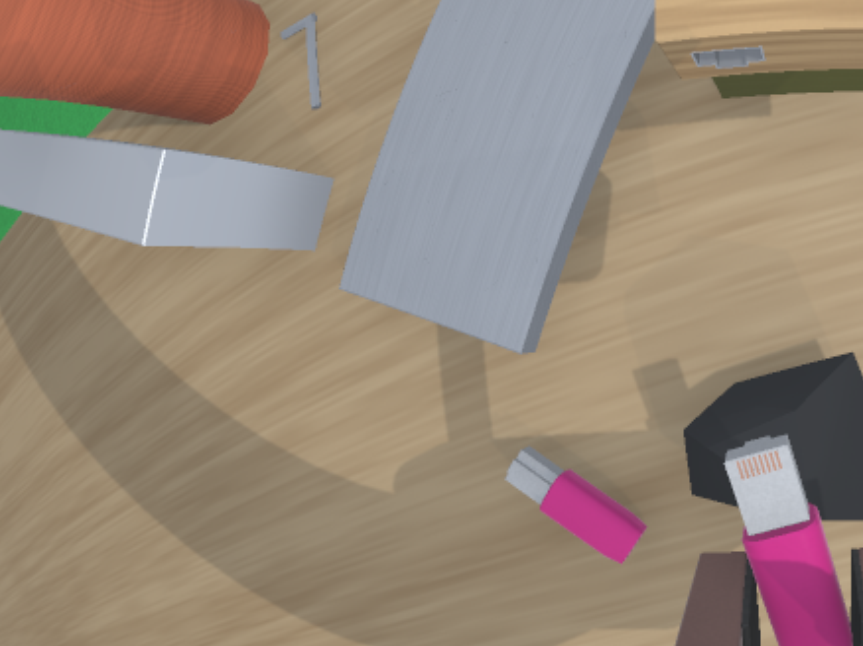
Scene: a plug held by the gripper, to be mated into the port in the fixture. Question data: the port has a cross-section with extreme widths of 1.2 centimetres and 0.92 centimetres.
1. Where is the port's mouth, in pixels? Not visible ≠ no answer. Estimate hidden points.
(728, 56)
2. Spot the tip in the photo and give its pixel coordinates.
(756, 447)
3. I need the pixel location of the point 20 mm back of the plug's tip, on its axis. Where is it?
(786, 544)
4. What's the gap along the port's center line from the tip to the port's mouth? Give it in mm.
73.0 mm
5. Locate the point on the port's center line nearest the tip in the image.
(746, 444)
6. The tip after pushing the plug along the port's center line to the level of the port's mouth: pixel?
(737, 48)
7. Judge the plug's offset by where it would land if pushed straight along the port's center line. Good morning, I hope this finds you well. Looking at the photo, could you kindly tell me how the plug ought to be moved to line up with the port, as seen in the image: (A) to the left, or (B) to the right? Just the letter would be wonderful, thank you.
A
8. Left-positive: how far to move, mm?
1.6 mm
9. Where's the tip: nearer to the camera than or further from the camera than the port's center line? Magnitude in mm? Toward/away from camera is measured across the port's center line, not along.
3.9 mm nearer
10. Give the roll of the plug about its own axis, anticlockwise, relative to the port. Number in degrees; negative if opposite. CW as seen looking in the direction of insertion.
-3
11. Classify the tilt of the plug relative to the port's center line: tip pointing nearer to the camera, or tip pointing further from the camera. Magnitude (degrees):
7 degrees nearer
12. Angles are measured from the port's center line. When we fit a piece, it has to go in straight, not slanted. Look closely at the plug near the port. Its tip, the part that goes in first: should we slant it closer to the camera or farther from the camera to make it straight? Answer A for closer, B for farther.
B
